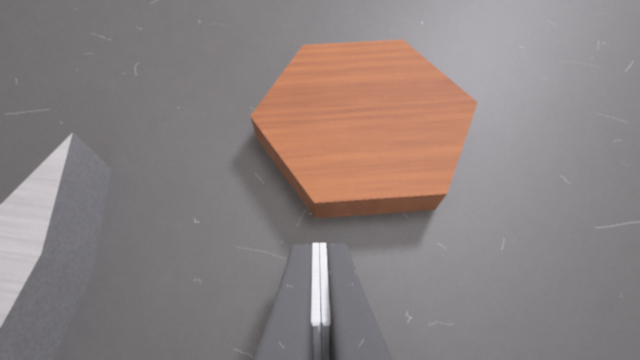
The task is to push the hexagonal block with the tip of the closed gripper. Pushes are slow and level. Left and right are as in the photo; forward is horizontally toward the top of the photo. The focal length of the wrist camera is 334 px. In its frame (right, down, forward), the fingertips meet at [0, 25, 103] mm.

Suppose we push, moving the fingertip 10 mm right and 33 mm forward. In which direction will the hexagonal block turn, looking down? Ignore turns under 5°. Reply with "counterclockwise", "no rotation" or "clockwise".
no rotation
